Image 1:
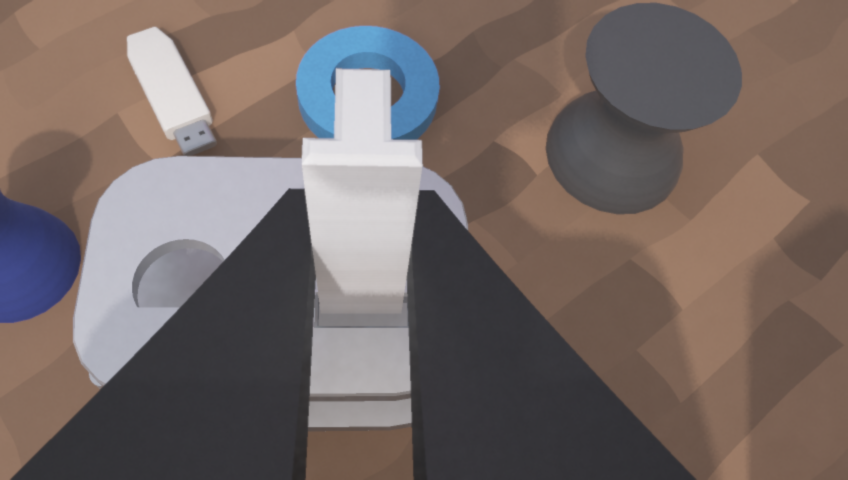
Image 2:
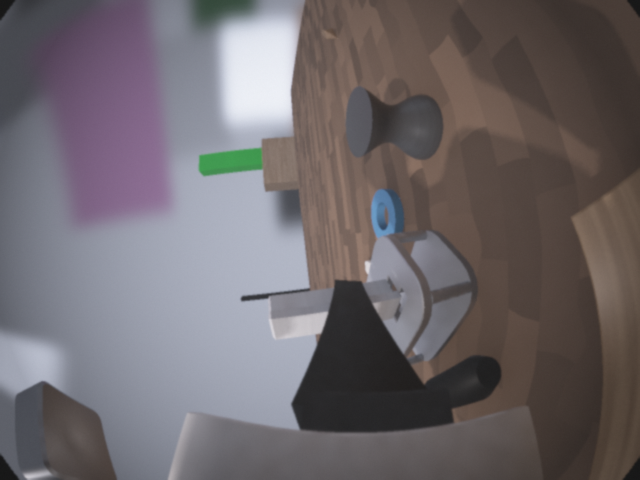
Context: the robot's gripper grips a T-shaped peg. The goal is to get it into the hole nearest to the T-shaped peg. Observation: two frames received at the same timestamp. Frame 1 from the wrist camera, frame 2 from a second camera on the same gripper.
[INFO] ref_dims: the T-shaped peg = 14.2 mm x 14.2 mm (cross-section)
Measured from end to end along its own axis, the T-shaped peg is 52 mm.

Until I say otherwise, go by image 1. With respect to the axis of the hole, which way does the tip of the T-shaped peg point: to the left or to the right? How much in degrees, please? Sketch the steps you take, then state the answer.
Tip at (361,278)
50 mm back along its center line: (362,119)
If it were straight, that would be at (363,120)
The difference has a component of 0.4 px to the left
At about 8.12 px/mm, that's 0.4 / 8.12 = 0.0 mm
Its rear end leans asin(0.0 / 50) = 0° that way
So: 0°

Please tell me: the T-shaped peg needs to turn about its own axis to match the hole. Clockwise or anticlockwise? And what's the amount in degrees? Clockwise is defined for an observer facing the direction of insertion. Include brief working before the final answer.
Across its tip, its midline runs from (327,278) to (395,278)
Matched to the hole, that would run from (327,278) to (395,278)
So it's rolled about 0°
So: 0°

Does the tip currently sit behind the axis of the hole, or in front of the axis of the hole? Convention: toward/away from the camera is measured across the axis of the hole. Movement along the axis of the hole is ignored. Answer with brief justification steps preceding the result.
Image 1: tip at (361,278), hole at (363,282)
Image 2: tip at (392,295), hole at (393,296)
Let g be the gap along the axis, d the offset away from image 1's camera, and s the offset to the right in image 1
s ≈ -0.4 mm
In image 1 it looks 0.8 mm out along the axis: 0.39 g + 0.92 d = 0.8
In image 2 it looks 0.5 mm out along the axis: 0.9 g + 0.26 d - 0.35 s = 0.5
Solving: g = 0.2 mm, d = 0.8 mm
So: behind

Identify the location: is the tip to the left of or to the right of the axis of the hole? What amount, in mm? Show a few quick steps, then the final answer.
Tip at (361,278), hole at (363,282)
Gap along the axis ≈ 0.2 mm
Pushed straight in, it lands at (361,278)
Its miss has a component of 2.2 px to the left
Scale that way ≈ 5.5 px/mm
Offset = 2.2 / 5.5 = 0.4 mm
So: 0.4 mm left

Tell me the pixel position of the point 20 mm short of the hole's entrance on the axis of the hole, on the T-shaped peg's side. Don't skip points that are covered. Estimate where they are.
(364,234)

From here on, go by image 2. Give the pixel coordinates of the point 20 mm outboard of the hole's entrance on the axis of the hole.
(349,304)

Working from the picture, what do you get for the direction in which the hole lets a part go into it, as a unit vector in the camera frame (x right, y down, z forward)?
[0.98, -0.10, 0.19]

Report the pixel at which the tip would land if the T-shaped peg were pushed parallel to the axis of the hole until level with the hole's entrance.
(392,295)
